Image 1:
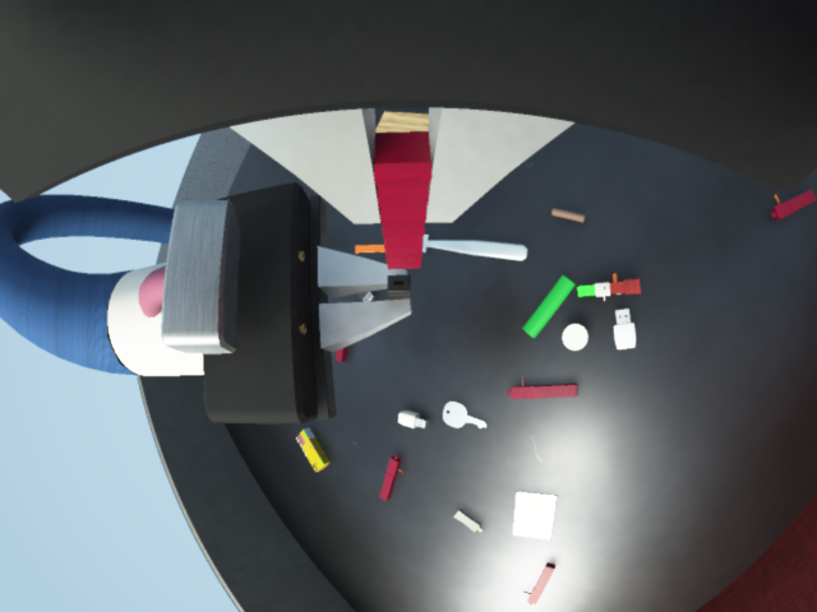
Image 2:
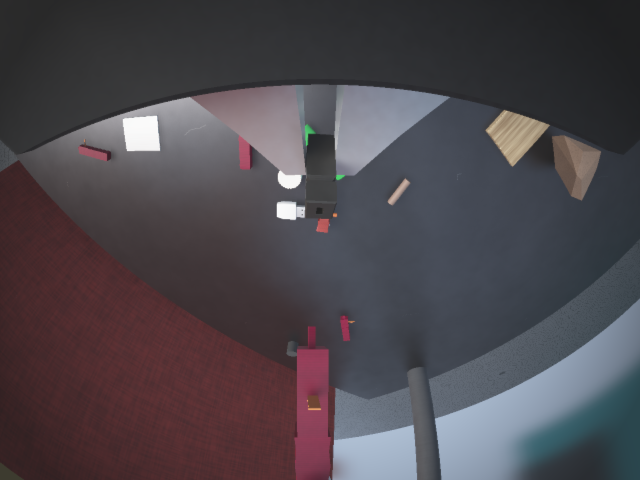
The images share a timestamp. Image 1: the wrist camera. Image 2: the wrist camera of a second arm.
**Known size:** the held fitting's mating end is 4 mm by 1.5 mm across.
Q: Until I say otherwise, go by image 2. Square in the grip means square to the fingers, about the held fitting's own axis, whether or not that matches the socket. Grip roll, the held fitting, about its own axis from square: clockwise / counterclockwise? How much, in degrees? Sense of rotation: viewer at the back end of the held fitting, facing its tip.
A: Hard to tell from this view: somewhere between 21° clockwise and 7° counterclockwise. I'd look again from closer, or from another side.
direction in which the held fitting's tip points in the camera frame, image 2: [0.00, -0.94, 0.33]
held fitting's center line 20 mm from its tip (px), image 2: [311, 406]

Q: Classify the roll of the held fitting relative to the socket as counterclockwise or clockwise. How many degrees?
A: Unclear from this view: probably between 20° clockwise and 8° counterclockwise. I'd look again from closer, or from another side.
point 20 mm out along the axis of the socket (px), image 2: [319, 288]
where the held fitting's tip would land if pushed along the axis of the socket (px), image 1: [404, 286]
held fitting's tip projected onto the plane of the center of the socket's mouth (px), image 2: [313, 214]
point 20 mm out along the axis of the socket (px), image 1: [397, 268]
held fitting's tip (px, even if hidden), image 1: [403, 264]

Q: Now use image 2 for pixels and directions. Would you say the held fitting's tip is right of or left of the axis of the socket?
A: left

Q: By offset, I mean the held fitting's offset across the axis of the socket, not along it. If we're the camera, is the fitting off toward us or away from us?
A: away from us

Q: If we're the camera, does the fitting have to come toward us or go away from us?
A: toward us
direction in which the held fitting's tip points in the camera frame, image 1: [-0.01, 0.21, 0.98]
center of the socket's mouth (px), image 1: [398, 283]
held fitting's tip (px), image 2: [311, 326]
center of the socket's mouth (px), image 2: [319, 211]
